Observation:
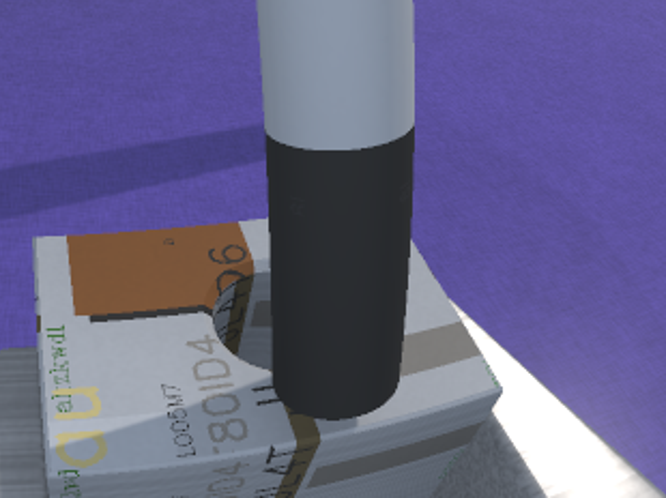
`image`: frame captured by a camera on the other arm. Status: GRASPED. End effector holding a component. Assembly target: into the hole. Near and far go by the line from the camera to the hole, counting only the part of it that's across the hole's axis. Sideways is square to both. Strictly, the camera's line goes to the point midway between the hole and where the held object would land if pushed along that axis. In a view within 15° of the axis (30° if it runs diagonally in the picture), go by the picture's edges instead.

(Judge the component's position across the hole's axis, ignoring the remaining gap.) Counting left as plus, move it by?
8.3 mm

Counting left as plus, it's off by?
-8.3 mm

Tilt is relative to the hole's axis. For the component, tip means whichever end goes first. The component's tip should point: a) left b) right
a

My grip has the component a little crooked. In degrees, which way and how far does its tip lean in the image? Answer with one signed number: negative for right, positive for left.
-13°

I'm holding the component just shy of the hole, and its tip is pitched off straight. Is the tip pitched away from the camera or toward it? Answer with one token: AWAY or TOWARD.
TOWARD

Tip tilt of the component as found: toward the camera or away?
As found, the tip is tilted 12° toward the camera.

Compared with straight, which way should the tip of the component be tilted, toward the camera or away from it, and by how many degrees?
Away from the camera, 12°

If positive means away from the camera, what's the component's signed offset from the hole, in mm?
-10.7 mm
